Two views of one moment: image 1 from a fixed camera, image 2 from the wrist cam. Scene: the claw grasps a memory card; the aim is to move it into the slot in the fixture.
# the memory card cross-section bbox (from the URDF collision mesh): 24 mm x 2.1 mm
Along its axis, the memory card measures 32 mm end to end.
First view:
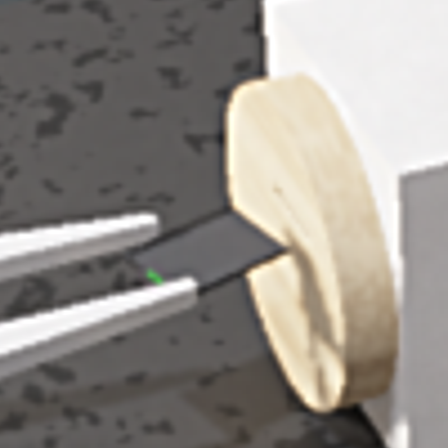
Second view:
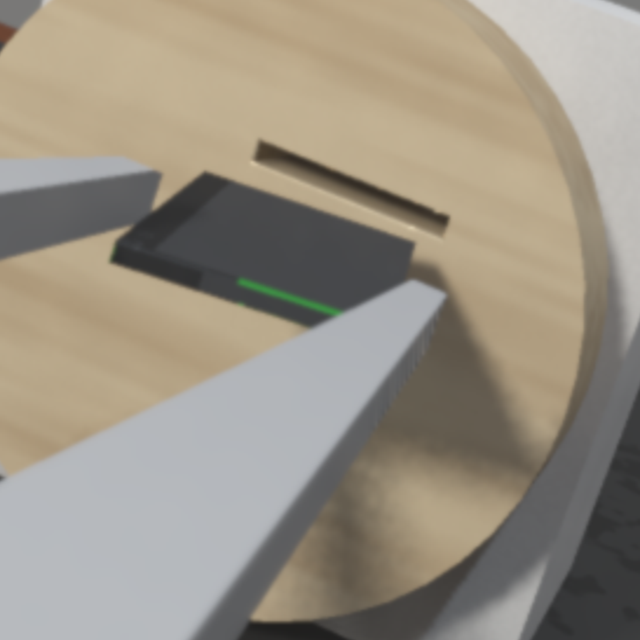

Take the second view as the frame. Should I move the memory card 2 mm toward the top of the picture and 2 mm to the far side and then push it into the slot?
No. That move goes the wrong way. Tilt the memory card's tail end 9° toward the top of the picture and 13° to the far side, pivoting on its leading end. Move the memory card 2 mm toward the top of the picture and 2 mm to the near side. Then push it straight in.
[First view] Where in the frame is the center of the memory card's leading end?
(260, 228)
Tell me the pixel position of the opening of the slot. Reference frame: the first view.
(292, 213)
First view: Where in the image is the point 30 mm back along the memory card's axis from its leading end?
(157, 275)
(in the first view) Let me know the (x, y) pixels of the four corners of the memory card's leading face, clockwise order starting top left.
(231, 203), (289, 247), (289, 254), (231, 210)
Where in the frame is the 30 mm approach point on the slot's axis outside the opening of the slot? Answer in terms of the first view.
(174, 243)
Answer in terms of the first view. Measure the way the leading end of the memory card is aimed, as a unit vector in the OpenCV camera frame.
[0.80, -0.36, 0.48]
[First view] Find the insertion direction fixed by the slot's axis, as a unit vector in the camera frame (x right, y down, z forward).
[0.94, -0.23, 0.27]
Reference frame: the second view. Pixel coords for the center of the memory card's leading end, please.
(309, 215)
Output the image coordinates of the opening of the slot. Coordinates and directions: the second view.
(349, 189)
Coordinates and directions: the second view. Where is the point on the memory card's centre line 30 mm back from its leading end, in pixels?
(254, 290)
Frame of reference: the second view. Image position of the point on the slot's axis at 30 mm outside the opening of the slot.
(223, 223)
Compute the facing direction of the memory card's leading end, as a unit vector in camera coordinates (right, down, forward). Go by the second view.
[-0.06, -0.19, 0.98]
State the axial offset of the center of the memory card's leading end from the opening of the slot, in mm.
8 mm
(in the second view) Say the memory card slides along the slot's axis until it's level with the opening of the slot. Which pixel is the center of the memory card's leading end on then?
(338, 206)
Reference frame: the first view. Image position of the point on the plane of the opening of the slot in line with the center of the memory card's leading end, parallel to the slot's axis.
(292, 220)
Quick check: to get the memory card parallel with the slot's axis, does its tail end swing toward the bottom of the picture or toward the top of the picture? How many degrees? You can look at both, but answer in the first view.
up, 9°
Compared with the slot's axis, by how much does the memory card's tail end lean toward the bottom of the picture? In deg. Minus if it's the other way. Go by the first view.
9
